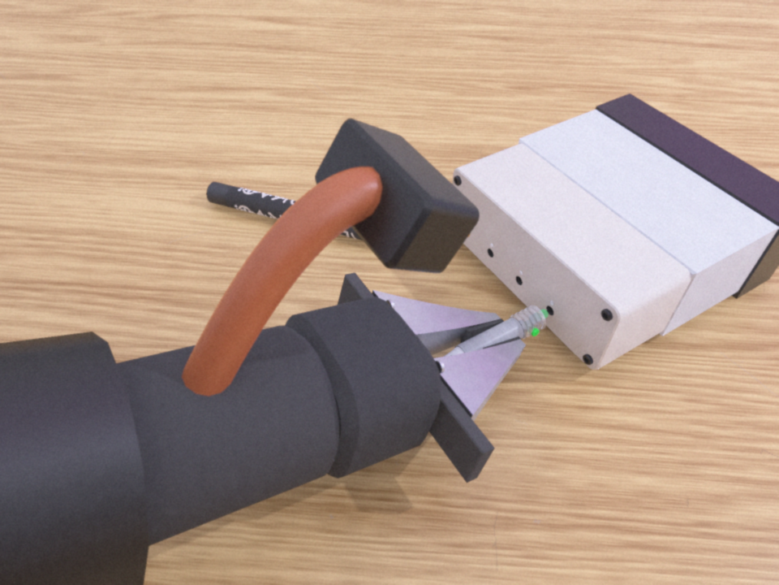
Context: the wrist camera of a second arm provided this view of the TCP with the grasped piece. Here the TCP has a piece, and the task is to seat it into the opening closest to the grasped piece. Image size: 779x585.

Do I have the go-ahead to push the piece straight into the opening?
Yes. It's lined up and straight, so guide it straight in.
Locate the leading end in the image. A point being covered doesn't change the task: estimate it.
(545, 313)
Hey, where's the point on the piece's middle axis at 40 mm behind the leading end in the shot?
(475, 349)
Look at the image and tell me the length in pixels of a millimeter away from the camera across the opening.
1.2
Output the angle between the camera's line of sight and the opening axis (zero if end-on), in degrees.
56.7°
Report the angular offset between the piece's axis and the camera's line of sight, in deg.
57.0°
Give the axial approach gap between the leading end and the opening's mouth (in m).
0.0029 m
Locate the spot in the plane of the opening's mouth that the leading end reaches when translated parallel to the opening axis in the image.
(550, 310)
